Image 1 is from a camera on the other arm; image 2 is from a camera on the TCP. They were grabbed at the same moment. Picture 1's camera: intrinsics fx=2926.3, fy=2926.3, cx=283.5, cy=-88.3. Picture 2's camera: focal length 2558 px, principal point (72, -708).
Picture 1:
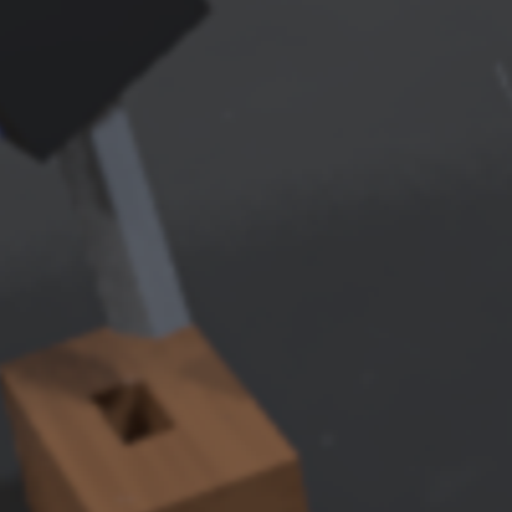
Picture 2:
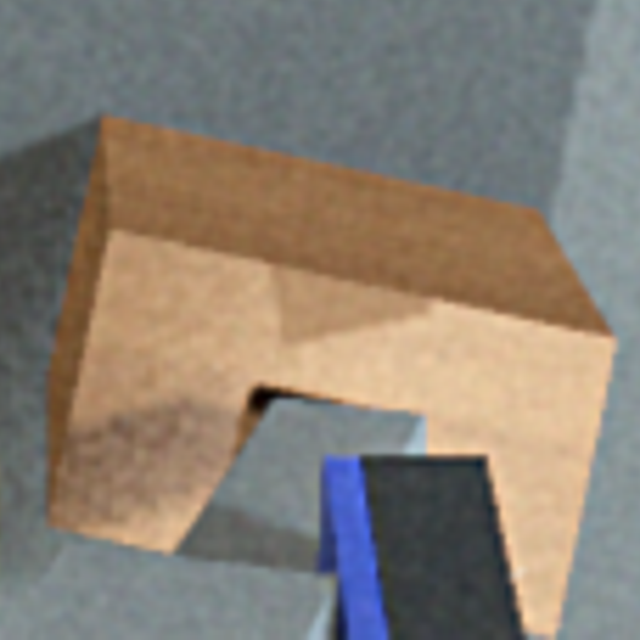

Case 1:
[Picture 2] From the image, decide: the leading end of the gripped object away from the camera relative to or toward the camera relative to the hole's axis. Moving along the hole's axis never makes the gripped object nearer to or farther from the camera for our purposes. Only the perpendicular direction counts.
Toward
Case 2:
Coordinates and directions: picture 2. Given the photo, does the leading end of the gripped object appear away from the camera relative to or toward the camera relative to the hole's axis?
Toward
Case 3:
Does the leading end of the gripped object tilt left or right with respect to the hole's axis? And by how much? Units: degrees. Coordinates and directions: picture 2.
Right, 16.3°
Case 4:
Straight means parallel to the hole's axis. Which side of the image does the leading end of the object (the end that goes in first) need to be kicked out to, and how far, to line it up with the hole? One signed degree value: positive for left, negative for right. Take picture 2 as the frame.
16.3°
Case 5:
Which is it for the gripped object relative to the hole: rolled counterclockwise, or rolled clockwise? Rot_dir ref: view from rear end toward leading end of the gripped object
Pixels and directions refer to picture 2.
Counterclockwise
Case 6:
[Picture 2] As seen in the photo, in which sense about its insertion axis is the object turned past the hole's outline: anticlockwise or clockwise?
anticlockwise
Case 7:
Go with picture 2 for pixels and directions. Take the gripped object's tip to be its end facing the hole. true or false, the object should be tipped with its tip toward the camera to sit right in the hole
true
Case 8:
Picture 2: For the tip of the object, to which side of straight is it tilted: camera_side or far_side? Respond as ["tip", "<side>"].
["tip", "far_side"]
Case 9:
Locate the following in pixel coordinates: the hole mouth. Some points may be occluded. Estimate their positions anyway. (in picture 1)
(132, 410)
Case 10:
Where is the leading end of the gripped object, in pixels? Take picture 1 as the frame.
(151, 328)
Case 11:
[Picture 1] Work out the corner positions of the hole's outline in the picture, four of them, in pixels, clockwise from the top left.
(89, 394), (139, 376), (176, 426), (124, 445)
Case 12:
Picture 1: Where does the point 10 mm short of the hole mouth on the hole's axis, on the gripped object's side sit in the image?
(113, 324)
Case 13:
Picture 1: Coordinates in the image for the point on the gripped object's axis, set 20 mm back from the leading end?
(91, 137)
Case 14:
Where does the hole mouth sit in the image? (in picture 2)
(323, 442)
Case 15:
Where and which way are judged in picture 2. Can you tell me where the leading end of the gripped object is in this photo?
(349, 438)
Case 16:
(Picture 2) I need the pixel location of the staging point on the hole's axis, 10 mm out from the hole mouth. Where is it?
(340, 506)
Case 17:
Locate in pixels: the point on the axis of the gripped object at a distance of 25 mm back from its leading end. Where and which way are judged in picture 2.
(261, 595)
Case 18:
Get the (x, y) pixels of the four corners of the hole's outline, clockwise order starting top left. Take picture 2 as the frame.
(251, 384), (413, 419), (396, 500), (234, 465)
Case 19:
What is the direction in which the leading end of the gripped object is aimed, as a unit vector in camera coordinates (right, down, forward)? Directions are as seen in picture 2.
[0.30, 0.08, 0.95]
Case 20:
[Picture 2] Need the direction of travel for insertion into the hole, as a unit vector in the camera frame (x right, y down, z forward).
[-0.01, 0.04, 1.00]
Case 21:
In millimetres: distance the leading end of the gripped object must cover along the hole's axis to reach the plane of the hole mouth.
8.2 mm
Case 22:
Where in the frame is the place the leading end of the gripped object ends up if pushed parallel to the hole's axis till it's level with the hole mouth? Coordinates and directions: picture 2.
(335, 389)
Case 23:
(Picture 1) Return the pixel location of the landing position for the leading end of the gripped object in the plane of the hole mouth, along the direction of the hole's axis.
(166, 398)
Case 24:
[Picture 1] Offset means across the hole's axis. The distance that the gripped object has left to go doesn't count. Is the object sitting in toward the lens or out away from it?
out
